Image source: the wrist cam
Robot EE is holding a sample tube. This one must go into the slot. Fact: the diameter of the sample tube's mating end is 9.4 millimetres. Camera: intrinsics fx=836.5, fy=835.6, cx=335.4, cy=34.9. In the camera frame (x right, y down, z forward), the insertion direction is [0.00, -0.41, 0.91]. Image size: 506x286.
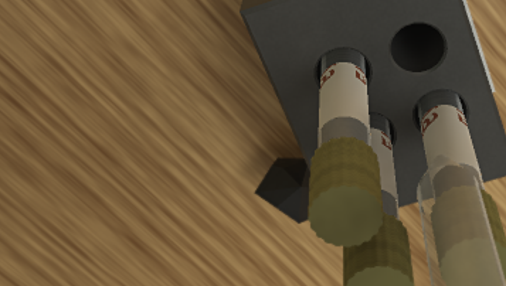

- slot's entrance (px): (417, 49)
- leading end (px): (441, 160)
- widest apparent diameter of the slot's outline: 55 px
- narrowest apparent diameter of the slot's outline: 49 px
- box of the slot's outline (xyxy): [390, 24, 444, 73]
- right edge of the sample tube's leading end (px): (448, 159)
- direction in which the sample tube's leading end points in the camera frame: [0.00, -0.41, 0.91]
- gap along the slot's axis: 42 mm
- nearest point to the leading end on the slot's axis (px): (441, 161)
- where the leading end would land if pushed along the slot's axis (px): (417, 48)
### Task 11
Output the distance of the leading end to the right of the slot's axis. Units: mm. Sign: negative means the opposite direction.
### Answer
0
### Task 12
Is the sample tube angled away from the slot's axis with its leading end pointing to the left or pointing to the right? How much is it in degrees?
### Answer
0°
